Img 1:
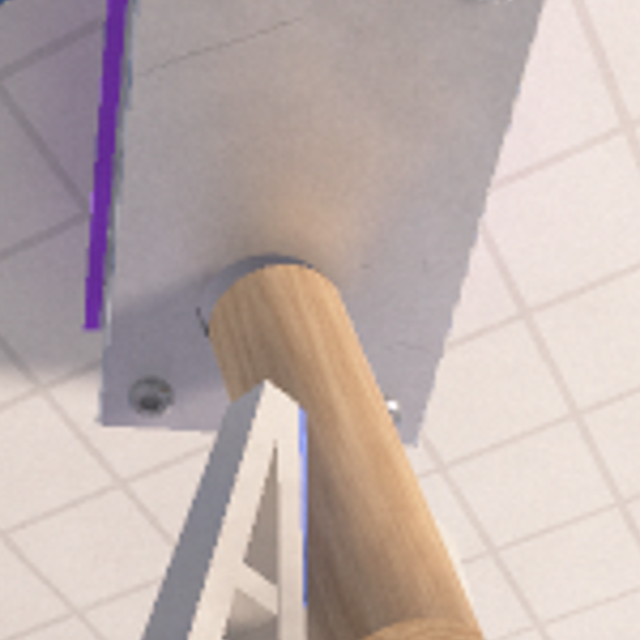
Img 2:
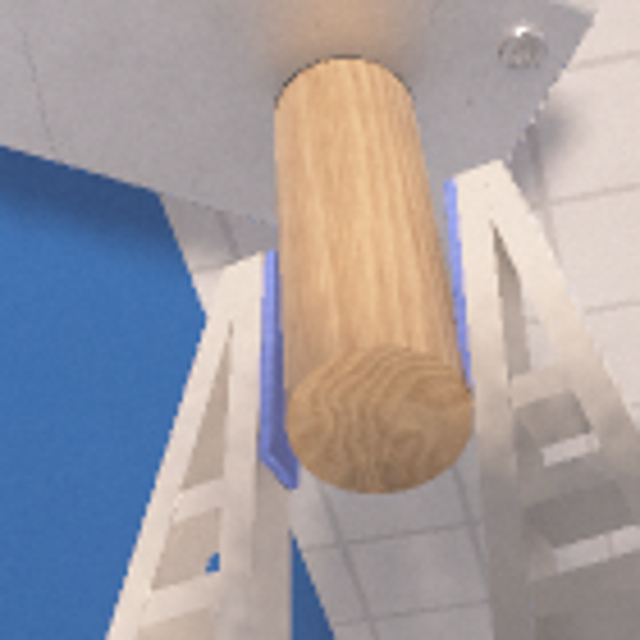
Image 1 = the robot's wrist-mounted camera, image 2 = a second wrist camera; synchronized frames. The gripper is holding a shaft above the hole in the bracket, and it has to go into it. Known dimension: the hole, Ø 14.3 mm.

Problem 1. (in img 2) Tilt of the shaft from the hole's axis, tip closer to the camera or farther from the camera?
farther
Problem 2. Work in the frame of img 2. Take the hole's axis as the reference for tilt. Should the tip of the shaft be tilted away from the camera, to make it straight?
No
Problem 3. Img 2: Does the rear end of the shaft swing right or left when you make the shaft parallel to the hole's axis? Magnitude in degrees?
left, 2.0°
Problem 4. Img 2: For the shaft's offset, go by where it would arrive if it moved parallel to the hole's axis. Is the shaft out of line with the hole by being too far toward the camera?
Yes
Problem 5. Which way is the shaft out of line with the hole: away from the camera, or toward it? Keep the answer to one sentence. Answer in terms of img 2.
It is out of line toward the camera.
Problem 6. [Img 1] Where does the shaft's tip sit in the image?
[275, 321]
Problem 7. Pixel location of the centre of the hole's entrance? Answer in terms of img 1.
[267, 310]
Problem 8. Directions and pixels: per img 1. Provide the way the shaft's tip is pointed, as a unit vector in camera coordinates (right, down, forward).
[-0.23, -0.69, 0.69]
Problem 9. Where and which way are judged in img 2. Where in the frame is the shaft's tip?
[344, 122]
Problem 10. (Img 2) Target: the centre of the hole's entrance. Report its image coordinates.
[344, 116]
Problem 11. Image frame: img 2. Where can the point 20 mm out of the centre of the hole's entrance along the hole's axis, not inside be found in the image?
[350, 247]
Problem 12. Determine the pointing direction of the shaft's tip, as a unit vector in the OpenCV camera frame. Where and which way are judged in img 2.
[-0.04, -0.54, 0.84]
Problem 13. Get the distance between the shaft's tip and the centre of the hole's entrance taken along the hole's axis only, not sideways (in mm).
2 mm
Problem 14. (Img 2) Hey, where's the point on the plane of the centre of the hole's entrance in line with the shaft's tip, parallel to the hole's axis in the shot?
[344, 109]
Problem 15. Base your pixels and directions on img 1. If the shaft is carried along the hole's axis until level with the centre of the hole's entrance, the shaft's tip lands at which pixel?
[274, 308]
